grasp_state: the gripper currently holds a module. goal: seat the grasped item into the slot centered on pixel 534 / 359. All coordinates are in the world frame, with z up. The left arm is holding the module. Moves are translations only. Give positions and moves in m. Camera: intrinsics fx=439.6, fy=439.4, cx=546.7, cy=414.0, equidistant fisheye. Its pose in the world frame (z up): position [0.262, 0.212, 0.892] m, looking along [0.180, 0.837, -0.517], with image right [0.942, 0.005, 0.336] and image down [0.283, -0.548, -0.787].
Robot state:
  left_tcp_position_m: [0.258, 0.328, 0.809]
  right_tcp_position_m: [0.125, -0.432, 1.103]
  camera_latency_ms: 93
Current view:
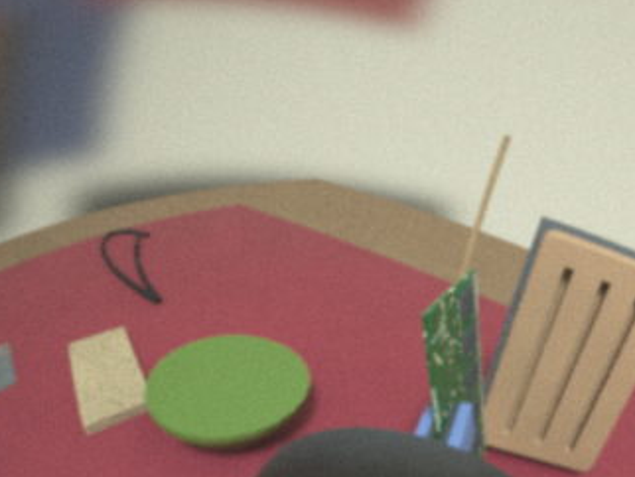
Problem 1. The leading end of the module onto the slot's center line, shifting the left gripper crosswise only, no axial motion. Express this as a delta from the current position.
[0.020, 0.000, 0.007]

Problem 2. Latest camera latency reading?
93 ms
